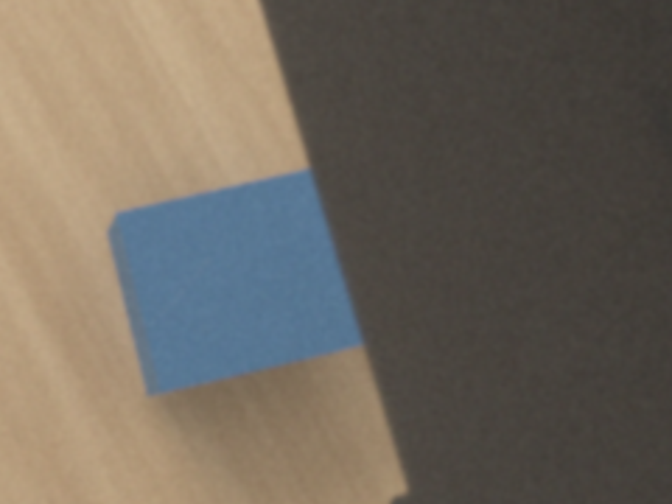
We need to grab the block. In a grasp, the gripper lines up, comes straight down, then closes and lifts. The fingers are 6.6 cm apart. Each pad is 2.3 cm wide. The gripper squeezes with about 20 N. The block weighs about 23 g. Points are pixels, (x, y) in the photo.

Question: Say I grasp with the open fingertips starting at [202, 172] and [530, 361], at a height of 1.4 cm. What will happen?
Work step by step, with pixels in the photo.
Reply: Way in: a finger hits the block at [169, 218].
Answer: A finger hits the block on the way in.
